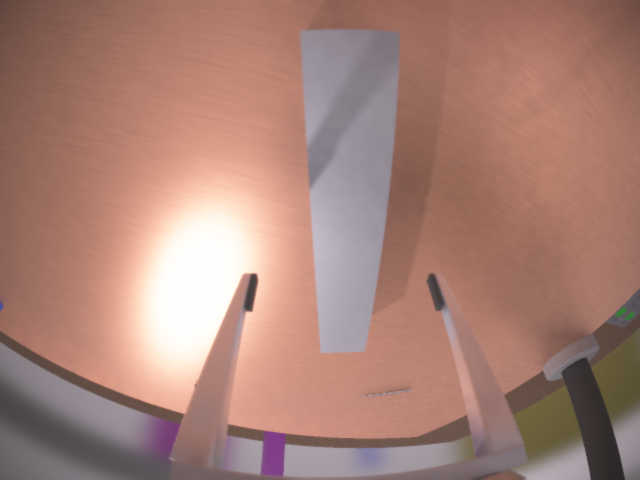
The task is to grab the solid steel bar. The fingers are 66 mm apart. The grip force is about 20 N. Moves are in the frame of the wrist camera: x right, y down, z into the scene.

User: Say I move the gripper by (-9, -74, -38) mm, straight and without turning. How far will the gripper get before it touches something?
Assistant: All the way

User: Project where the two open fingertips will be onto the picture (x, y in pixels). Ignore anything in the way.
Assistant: (214, 43) and (430, 46)

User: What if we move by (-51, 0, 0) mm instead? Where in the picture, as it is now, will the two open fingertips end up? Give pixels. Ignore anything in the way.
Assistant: (144, 272) and (296, 278)

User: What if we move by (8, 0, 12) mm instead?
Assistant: (282, 273) and (434, 273)

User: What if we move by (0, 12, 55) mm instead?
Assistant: (278, 286) and (393, 286)
